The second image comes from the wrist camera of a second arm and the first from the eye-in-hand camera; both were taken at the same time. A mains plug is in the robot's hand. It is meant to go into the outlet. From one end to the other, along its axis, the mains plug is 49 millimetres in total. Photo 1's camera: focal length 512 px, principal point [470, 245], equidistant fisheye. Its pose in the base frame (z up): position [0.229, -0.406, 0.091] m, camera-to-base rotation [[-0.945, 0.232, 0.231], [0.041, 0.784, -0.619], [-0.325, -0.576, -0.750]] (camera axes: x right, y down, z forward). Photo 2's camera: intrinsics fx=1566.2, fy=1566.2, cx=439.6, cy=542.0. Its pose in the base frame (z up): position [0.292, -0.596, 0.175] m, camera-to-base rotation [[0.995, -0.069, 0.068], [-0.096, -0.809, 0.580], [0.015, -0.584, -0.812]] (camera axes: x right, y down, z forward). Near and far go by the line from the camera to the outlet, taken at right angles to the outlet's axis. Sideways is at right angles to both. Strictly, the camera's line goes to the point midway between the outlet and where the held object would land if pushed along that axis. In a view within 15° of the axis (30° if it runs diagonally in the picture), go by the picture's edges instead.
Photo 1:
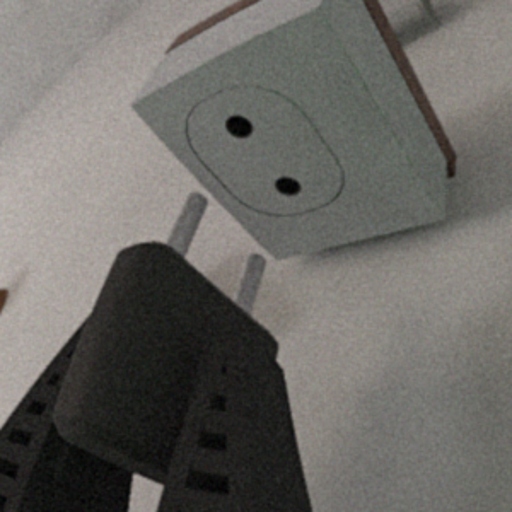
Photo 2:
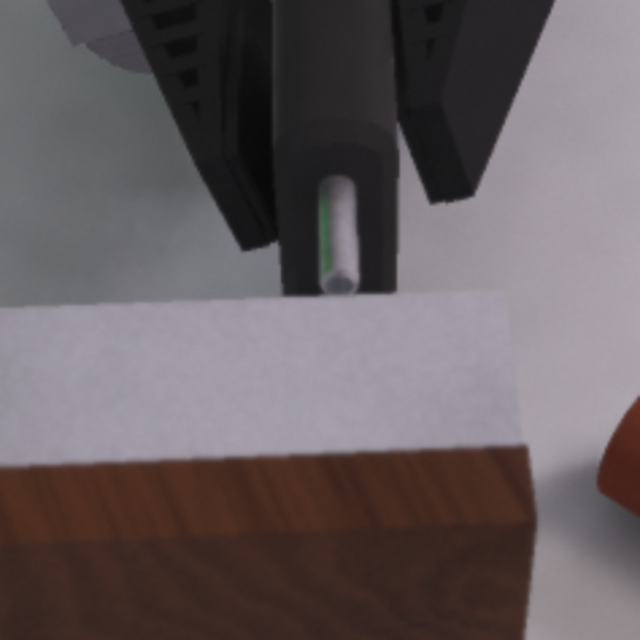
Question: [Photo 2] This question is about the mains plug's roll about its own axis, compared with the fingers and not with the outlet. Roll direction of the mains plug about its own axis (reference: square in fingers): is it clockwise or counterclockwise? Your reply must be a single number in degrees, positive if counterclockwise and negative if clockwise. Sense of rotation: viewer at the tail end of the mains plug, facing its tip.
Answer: +17

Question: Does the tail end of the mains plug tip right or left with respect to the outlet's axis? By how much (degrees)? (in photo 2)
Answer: 1° right

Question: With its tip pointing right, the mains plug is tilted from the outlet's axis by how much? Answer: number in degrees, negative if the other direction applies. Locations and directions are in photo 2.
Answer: -1

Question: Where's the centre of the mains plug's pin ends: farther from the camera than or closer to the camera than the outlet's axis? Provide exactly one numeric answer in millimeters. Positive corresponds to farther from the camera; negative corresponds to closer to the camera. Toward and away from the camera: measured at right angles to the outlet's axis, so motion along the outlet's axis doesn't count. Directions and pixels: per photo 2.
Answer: +0.5

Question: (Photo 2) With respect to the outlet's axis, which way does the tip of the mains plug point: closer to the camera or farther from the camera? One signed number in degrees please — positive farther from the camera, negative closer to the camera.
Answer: +2

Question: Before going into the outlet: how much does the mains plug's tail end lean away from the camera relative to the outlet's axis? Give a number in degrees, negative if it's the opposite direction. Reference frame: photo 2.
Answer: -2
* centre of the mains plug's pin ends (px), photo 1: [228, 229]
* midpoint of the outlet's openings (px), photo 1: [264, 158]
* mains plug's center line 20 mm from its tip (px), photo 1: [197, 316]
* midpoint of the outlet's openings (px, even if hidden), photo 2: [310, 459]
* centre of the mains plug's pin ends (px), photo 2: [341, 341]
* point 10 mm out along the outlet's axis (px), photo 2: [309, 392]
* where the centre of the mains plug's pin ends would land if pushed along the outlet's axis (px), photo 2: [345, 461]
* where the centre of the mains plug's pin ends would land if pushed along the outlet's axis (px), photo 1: [252, 165]

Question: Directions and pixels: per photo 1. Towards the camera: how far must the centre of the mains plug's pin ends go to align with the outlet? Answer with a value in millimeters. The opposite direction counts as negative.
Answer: +3.4

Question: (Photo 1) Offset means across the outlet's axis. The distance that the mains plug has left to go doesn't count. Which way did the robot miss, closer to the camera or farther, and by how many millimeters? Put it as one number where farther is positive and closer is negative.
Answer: +3.4 mm
